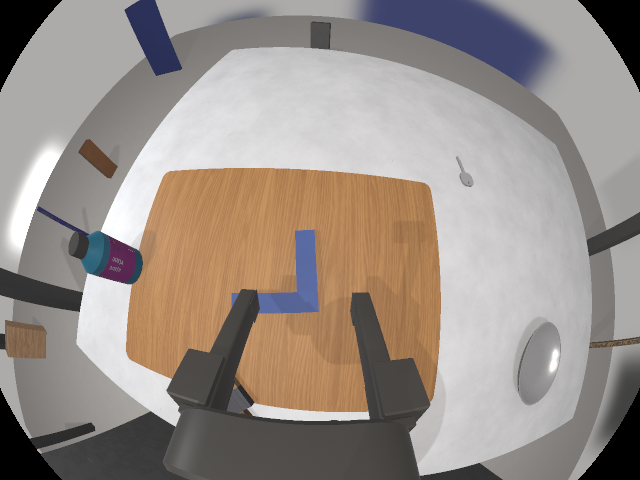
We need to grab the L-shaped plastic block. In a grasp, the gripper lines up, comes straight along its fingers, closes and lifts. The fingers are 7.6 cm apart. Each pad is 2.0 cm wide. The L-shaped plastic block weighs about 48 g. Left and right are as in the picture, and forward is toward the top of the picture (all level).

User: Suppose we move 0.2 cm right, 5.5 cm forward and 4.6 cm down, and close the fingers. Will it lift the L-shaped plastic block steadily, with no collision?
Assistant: Yes.

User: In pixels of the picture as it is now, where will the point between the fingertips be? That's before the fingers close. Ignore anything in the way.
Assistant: (309, 250)

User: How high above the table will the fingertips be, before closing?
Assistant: 1.3 cm

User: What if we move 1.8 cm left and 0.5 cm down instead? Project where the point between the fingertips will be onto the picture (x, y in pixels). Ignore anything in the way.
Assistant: (283, 301)

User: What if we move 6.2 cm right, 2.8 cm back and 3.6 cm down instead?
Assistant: (369, 330)

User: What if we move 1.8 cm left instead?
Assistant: (281, 300)

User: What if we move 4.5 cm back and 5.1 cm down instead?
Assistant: (306, 345)

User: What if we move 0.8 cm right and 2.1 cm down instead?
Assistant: (314, 302)

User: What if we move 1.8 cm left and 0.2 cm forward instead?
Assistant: (282, 298)

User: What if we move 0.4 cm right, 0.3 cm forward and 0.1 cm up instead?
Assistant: (309, 297)
